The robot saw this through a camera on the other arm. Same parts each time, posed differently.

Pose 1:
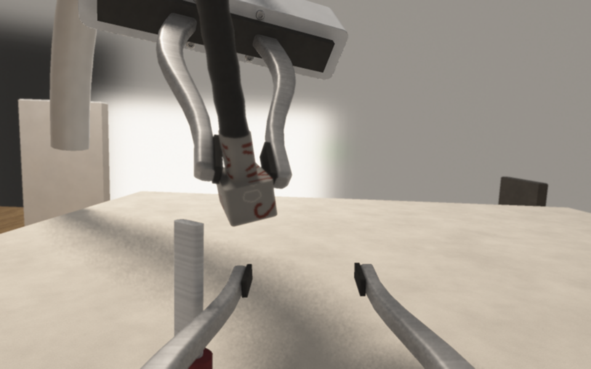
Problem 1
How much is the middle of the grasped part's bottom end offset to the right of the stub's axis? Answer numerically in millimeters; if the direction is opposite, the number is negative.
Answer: 20.9

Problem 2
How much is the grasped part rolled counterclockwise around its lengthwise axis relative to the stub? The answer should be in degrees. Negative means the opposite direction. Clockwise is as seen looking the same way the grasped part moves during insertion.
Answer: -36.7

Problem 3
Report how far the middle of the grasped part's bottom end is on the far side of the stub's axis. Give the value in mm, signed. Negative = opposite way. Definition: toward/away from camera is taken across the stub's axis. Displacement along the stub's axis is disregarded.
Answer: -19.4

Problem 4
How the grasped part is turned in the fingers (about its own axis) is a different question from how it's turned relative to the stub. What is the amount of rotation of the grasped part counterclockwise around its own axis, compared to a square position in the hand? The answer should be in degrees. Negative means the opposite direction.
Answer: 1.9

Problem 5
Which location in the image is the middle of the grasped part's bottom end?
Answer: (246, 208)

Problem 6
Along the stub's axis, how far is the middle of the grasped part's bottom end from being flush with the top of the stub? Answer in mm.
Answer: 9.2 mm

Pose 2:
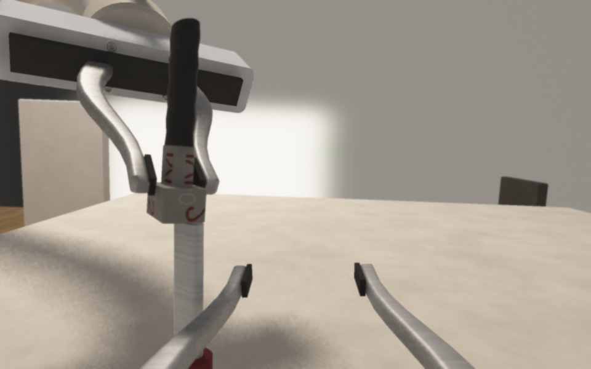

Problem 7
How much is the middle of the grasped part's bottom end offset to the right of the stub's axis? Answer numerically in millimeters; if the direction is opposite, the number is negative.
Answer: -5.2

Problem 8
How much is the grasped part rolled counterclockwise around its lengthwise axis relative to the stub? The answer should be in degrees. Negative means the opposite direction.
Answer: -21.8

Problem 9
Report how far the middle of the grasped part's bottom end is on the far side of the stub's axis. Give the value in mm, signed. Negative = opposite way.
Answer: -1.0

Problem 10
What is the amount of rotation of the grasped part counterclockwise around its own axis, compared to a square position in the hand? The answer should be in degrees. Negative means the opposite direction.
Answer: 3.4

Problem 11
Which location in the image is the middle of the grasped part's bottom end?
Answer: (174, 217)

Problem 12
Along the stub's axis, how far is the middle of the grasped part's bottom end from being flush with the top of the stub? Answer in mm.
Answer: 2.2 mm

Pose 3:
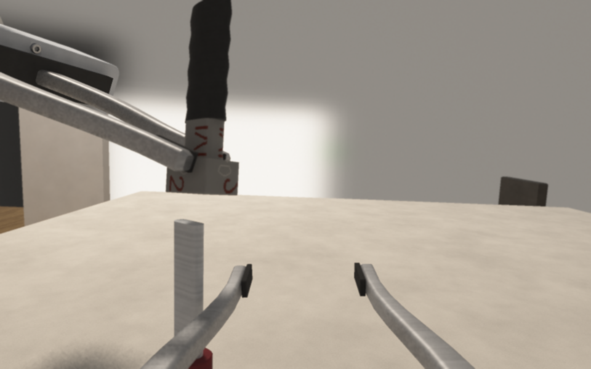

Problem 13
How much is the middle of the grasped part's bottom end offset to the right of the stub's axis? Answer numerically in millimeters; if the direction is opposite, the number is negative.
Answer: 4.5

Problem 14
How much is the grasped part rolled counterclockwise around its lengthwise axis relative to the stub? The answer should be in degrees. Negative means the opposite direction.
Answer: -4.6

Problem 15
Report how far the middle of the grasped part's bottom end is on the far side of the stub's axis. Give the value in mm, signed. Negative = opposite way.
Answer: -5.8

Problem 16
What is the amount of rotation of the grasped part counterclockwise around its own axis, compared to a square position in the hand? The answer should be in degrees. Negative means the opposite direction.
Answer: -20.2

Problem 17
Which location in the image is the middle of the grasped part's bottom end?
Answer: (201, 193)

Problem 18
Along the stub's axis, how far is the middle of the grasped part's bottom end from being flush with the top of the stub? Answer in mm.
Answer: 12.0 mm

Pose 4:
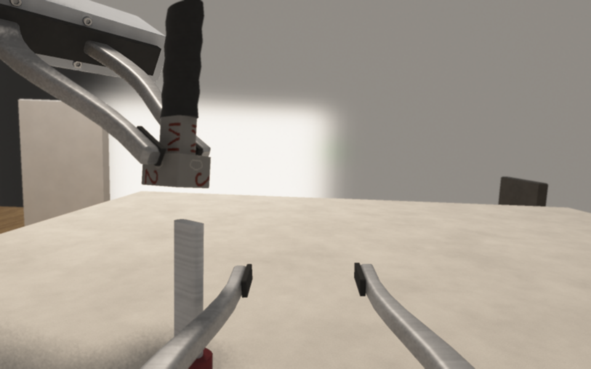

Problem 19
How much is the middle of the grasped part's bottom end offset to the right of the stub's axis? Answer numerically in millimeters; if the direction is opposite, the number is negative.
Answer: -5.2

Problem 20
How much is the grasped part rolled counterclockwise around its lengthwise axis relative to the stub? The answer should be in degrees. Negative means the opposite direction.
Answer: -3.6

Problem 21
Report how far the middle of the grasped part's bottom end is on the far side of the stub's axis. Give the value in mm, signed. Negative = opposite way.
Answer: 6.3

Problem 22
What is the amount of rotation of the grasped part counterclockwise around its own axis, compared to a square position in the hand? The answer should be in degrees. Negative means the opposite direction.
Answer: -3.4

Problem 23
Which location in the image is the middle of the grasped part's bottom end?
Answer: (175, 186)

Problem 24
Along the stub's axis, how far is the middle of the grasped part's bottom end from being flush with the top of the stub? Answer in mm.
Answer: 13.2 mm

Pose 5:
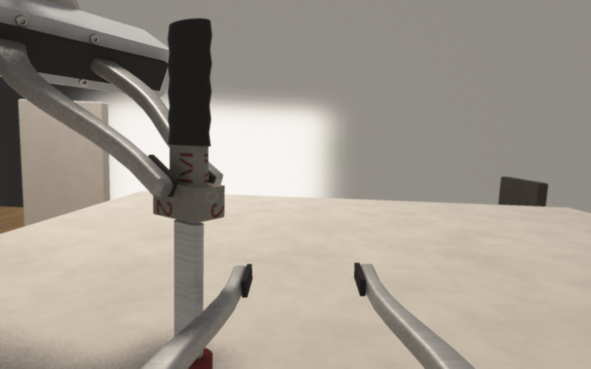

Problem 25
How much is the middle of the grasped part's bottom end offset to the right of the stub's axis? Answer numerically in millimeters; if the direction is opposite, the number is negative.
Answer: 0.0

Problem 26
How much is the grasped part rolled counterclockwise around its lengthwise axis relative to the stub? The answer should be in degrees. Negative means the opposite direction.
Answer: 0.0

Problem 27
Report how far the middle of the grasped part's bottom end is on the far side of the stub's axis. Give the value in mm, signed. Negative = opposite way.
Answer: 0.0

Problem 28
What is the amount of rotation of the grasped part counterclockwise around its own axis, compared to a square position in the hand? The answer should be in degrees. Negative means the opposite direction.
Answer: 0.0

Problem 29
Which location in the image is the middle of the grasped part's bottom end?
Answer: (188, 215)

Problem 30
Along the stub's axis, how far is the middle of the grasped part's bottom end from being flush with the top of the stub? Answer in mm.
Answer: 2.6 mm

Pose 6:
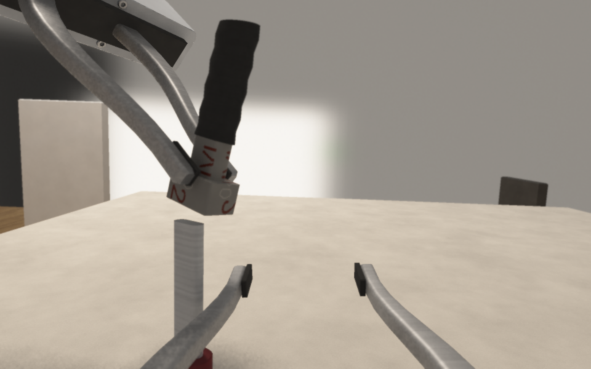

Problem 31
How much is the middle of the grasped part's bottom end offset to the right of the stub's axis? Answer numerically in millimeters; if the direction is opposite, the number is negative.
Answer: 4.1

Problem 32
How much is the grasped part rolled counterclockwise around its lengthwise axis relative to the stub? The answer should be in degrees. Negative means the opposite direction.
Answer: -2.3

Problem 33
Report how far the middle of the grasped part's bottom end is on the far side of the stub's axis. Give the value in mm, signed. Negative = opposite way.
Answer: 3.7

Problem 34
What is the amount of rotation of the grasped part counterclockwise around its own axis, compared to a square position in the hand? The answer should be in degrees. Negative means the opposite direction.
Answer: -6.6

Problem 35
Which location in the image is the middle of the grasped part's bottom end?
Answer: (199, 205)

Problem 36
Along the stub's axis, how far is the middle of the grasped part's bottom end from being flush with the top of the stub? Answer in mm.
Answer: 5.8 mm

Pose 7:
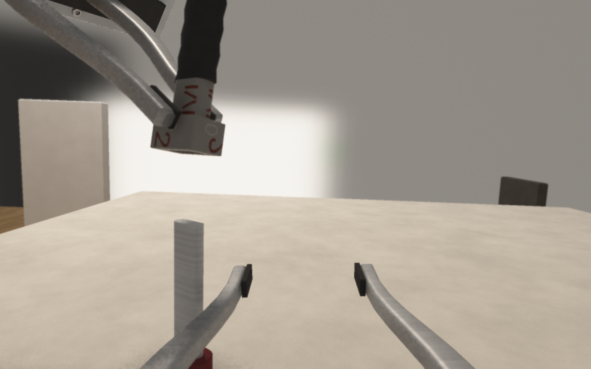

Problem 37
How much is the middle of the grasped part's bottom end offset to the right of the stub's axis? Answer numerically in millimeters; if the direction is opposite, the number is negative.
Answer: -1.2

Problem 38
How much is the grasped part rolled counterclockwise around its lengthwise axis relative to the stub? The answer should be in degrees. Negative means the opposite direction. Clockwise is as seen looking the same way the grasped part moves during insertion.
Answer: -0.6

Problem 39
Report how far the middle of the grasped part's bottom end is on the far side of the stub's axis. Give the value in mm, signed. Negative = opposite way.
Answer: 1.6

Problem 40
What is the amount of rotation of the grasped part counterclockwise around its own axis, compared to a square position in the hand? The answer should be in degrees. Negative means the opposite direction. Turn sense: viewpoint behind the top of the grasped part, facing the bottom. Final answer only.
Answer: -3.6

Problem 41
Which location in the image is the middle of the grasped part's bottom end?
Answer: (185, 152)

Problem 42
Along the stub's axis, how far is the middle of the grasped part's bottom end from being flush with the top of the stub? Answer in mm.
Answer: 27.2 mm

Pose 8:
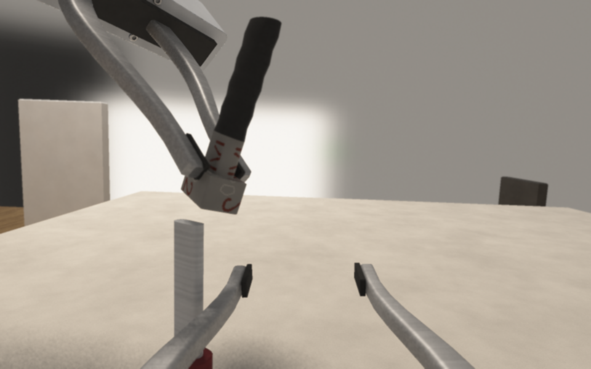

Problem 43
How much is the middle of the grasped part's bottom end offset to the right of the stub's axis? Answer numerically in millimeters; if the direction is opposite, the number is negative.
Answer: 7.2

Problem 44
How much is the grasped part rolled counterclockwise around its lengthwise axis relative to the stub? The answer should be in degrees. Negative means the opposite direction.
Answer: -20.8

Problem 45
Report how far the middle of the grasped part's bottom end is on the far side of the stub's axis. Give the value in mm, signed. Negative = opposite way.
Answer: 0.7

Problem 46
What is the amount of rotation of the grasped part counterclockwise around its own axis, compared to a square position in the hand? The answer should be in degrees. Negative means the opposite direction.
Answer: -20.8

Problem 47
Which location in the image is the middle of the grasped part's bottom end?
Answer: (207, 201)

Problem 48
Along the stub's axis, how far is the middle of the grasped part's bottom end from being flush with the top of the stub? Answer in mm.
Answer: 7.9 mm
